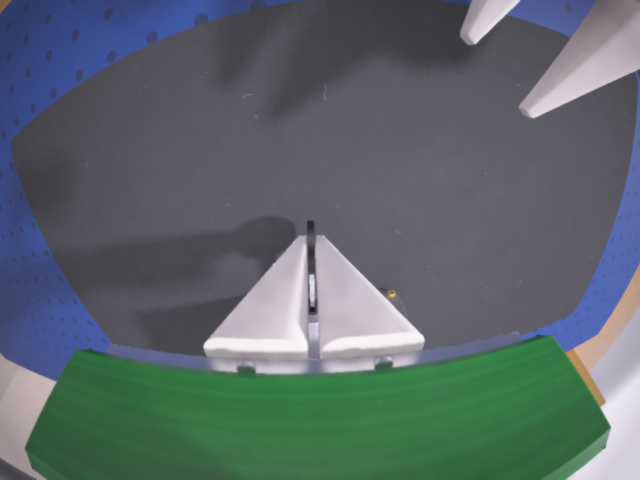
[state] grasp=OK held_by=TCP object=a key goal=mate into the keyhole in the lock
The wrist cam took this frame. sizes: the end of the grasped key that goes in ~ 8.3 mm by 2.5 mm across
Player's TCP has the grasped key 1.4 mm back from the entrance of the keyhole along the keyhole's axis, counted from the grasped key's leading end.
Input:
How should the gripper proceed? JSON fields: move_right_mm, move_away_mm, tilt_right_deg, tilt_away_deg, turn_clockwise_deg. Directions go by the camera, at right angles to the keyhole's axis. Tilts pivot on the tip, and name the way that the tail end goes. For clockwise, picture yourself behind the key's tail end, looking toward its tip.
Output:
{"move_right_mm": -0.3, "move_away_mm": 0.1, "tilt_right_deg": 0, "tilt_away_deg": 0, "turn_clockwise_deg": 0}
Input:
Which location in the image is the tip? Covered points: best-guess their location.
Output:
(312, 305)
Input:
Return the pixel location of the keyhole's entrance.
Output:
(312, 306)
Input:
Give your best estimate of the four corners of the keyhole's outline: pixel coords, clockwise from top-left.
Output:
(309, 301), (314, 301), (315, 311), (309, 312)
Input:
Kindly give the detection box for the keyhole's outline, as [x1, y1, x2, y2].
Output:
[309, 301, 315, 312]
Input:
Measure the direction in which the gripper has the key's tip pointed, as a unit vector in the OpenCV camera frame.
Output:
[0.00, 0.86, 0.52]
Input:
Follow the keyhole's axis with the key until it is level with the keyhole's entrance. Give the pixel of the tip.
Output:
(312, 306)
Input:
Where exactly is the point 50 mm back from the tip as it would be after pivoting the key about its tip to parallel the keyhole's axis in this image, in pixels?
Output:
(310, 230)
